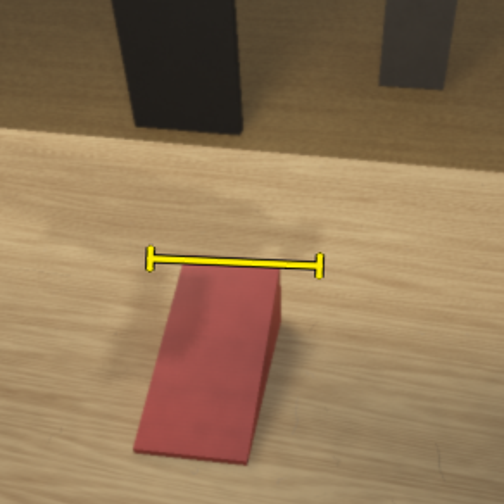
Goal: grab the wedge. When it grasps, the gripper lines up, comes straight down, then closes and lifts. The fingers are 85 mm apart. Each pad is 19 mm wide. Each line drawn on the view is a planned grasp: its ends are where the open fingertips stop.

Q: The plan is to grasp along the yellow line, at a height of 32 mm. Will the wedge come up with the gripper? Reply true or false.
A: true
